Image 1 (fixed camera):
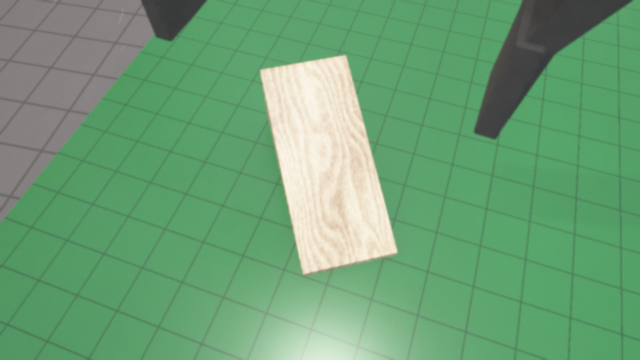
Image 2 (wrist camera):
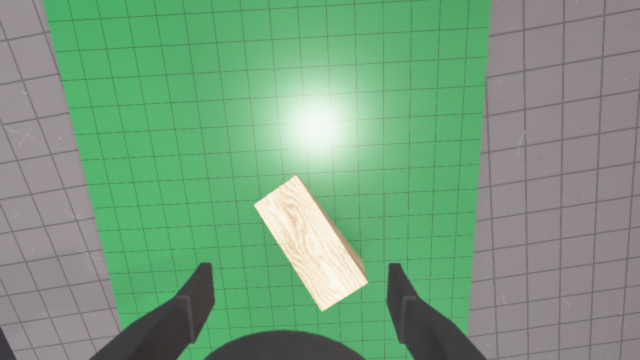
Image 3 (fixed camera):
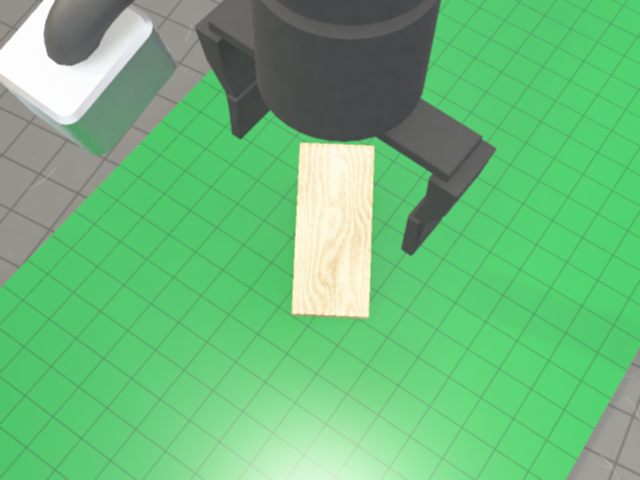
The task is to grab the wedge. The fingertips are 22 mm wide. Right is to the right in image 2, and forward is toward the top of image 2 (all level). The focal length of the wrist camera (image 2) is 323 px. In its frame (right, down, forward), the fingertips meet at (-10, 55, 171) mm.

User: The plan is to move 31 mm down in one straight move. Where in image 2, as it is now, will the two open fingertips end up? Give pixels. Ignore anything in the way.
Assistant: (229, 255) and (377, 256)

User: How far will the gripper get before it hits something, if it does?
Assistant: All the way

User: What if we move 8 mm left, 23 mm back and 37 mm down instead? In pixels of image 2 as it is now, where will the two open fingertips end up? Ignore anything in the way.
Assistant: (222, 283) and (362, 283)

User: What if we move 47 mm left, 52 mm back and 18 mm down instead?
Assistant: (155, 340) and (302, 341)

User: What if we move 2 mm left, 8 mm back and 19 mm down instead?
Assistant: (221, 277) and (376, 277)

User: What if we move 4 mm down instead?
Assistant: (216, 278) and (385, 279)

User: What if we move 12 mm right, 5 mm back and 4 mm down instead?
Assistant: (238, 287) and (407, 287)

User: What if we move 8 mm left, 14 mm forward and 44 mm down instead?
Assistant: (220, 225) and (362, 226)

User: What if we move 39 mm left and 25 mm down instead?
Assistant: (162, 259) and (314, 260)
